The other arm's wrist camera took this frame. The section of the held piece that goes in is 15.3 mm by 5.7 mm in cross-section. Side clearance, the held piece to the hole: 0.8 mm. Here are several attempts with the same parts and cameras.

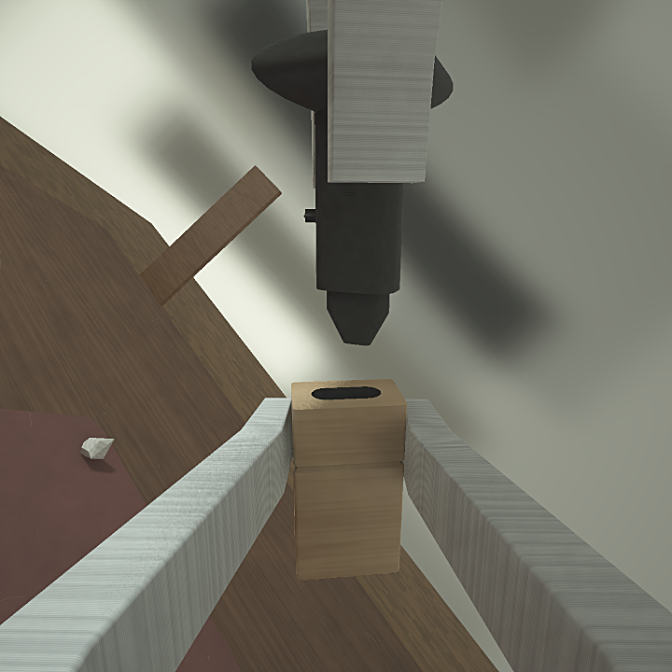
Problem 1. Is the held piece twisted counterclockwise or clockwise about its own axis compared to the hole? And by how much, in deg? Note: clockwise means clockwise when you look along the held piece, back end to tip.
29° clockwise
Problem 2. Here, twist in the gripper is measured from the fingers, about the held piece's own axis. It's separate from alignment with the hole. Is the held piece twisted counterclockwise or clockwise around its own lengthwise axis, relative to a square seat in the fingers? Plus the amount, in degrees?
29° clockwise
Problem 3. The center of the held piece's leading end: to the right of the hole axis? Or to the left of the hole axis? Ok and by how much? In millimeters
2 mm right
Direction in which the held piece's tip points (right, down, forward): [0.00, 0.96, 0.27]

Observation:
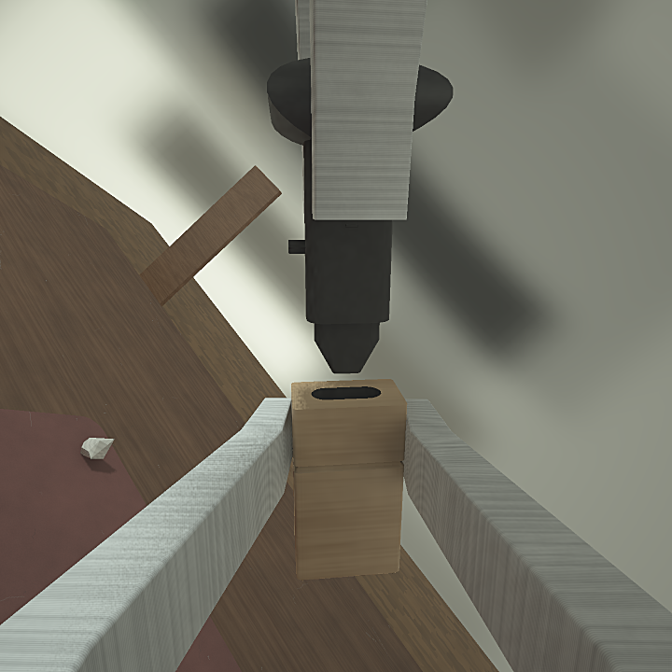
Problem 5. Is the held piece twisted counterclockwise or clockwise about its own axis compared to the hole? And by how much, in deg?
0°
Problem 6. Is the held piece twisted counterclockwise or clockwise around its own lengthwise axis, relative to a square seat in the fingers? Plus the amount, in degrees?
0°
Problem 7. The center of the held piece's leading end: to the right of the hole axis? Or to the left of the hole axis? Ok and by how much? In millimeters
0 mm
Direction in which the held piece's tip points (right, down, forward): [0.00, 0.96, 0.27]

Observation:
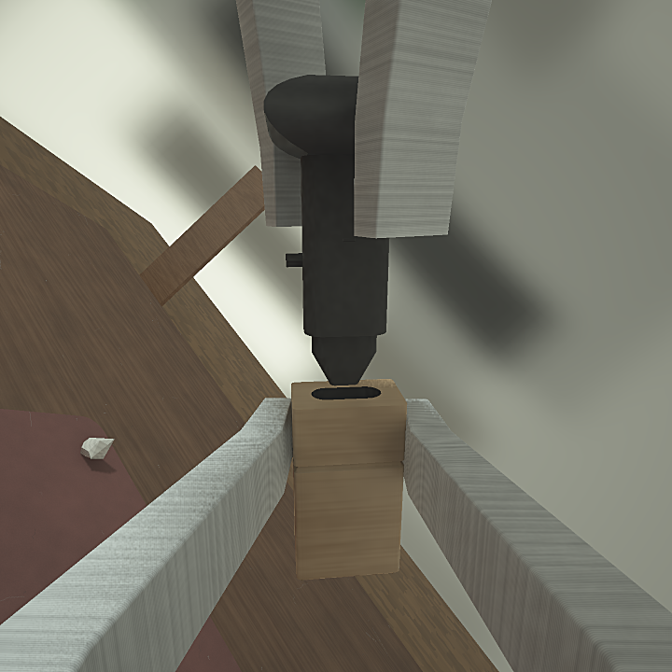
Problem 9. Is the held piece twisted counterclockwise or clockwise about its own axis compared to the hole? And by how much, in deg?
0°
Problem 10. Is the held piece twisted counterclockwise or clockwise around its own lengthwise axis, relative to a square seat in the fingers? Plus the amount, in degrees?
23° clockwise
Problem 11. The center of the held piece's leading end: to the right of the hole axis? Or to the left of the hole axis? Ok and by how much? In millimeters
1 mm left
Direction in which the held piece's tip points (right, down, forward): [0.00, 0.96, 0.27]

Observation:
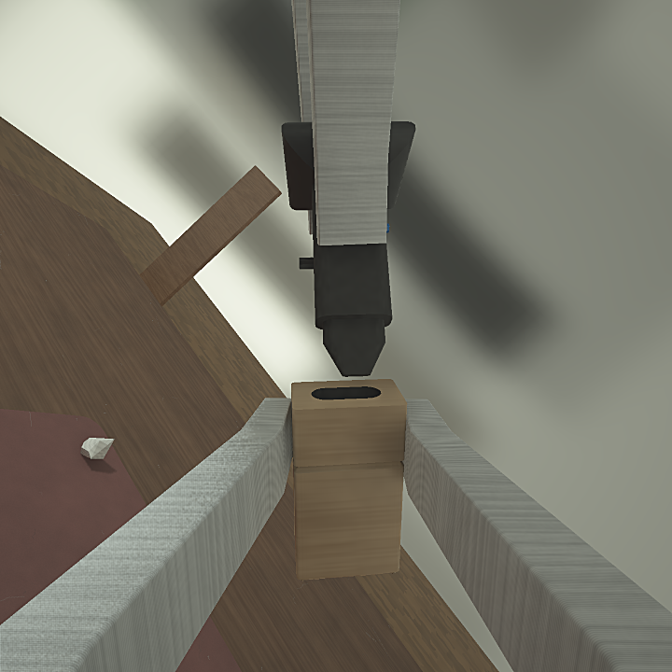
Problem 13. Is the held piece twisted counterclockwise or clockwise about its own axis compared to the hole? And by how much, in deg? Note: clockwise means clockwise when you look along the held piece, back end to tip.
4° clockwise
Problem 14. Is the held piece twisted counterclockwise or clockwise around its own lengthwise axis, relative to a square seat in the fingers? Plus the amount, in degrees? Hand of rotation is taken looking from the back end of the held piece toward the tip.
4° clockwise
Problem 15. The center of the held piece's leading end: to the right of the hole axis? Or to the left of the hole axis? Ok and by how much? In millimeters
2 mm right
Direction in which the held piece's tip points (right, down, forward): [0.04, 0.96, -0.29]

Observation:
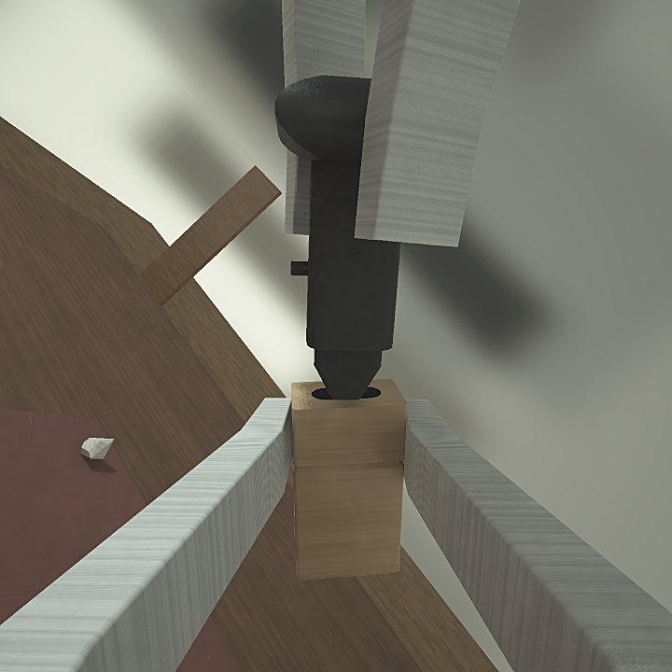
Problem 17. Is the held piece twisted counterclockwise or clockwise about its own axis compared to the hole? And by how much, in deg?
1° clockwise
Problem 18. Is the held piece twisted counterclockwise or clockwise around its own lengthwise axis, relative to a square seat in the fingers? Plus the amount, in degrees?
16° clockwise
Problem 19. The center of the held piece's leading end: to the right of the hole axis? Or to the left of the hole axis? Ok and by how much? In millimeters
0 mm
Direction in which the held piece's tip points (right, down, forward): [-0.04, 0.96, 0.29]
